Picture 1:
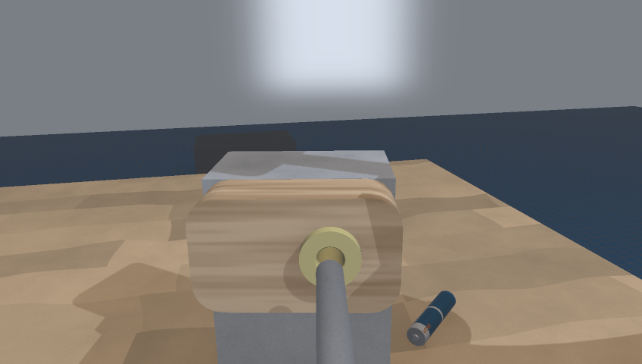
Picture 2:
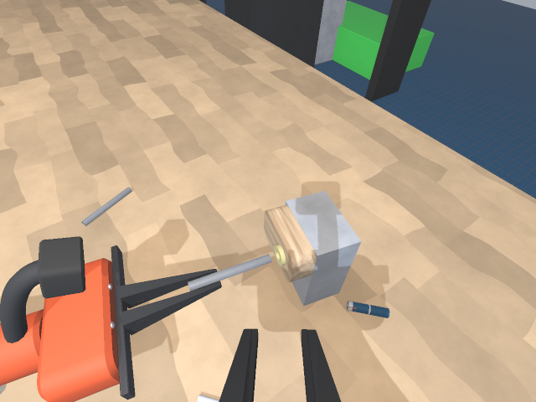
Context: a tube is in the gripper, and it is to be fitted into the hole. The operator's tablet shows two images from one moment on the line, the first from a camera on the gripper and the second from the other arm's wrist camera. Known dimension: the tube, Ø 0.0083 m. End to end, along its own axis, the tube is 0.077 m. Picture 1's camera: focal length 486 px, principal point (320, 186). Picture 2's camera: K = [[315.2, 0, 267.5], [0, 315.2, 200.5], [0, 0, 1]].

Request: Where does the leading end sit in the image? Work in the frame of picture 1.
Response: (329, 272)
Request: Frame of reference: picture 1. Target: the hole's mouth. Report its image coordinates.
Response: (330, 260)
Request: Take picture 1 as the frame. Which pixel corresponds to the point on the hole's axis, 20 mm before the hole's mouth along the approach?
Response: (329, 292)
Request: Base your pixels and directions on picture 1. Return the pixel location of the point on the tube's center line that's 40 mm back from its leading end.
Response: (334, 354)
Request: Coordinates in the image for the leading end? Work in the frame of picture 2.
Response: (269, 258)
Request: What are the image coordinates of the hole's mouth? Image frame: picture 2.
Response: (277, 255)
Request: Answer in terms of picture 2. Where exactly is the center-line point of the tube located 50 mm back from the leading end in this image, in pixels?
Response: (218, 276)
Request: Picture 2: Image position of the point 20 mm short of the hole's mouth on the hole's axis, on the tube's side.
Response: (257, 261)
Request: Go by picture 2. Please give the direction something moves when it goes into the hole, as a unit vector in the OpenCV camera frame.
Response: [0.93, -0.24, 0.28]
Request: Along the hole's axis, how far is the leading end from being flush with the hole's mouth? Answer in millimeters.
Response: 8.0 mm
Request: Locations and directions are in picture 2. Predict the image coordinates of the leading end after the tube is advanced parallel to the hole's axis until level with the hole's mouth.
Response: (277, 255)
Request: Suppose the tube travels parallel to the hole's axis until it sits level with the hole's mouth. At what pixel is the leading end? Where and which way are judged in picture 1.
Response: (329, 260)
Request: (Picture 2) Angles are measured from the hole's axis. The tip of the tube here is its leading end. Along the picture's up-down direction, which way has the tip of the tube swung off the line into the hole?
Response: Upward
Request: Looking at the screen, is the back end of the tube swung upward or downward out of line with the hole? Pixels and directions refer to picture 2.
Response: downward
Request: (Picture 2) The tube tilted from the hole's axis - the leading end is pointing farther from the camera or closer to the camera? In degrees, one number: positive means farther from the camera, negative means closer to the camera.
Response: 1
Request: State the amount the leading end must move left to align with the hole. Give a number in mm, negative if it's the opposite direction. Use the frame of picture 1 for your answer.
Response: -0.1
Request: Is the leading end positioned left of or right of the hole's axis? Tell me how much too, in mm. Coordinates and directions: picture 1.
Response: Left, 0.1 mm
